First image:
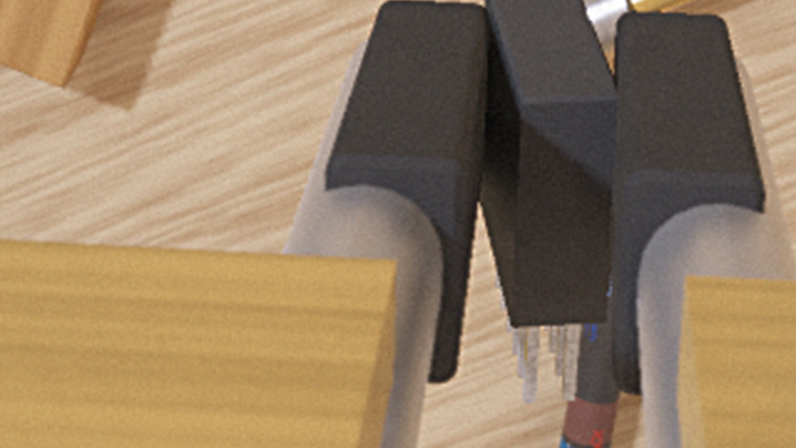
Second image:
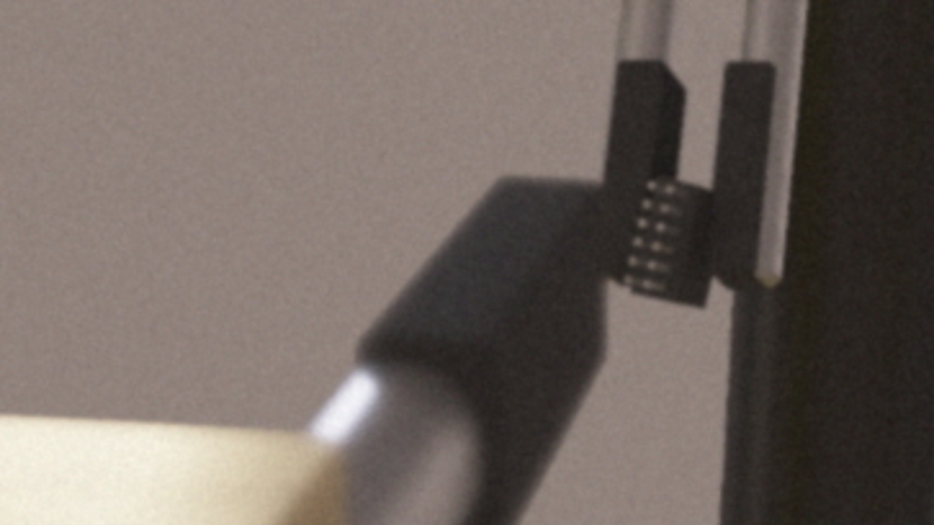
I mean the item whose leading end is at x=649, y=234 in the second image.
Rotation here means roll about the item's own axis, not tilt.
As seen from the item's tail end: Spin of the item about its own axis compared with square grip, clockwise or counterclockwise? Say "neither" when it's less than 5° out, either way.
Counterclockwise
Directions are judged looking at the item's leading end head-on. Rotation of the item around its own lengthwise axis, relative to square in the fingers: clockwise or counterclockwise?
Clockwise
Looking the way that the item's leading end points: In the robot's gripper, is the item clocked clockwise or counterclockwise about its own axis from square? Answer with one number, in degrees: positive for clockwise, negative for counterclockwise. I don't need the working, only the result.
-10.9
